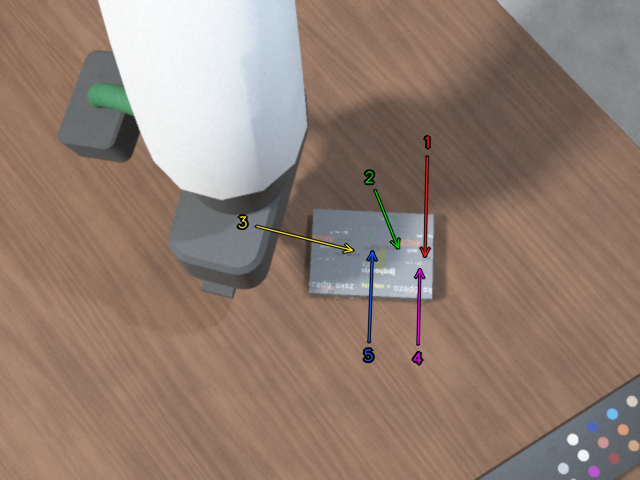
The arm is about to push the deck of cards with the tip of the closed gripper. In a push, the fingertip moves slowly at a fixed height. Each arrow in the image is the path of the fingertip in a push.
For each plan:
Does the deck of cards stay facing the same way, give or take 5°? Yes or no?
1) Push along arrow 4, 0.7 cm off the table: No
